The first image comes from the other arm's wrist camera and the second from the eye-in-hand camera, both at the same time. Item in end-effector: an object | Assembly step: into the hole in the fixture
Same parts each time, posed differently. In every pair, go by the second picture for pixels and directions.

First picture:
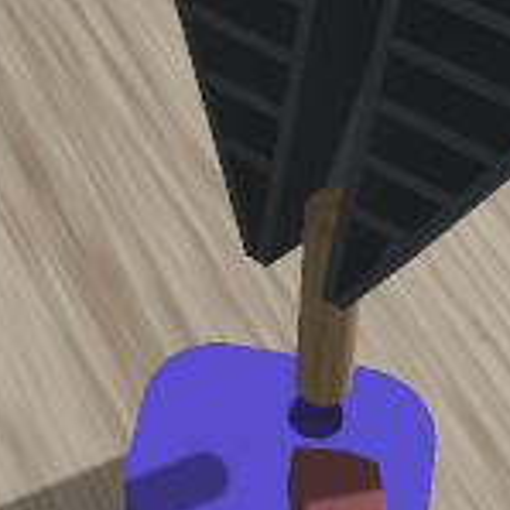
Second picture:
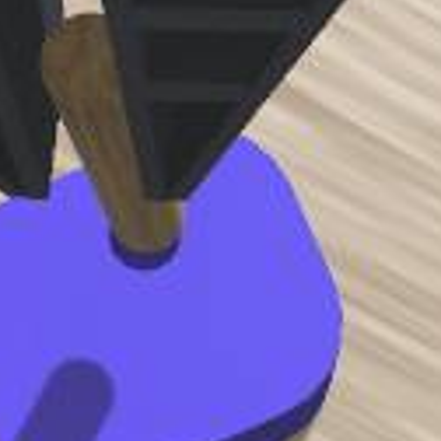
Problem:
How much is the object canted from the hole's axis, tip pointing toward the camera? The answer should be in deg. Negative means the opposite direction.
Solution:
+1
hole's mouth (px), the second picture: (144, 235)

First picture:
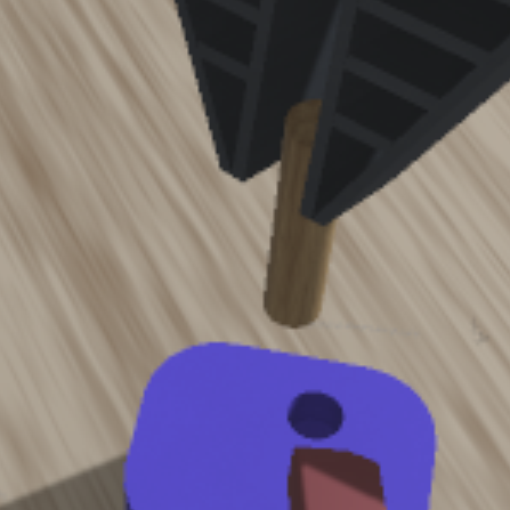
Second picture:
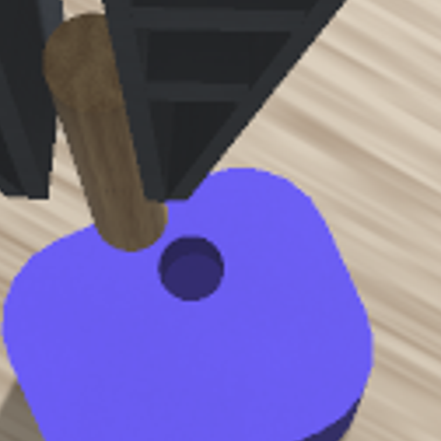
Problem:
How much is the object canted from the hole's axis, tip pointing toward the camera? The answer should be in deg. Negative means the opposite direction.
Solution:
-1
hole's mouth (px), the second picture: (191, 268)
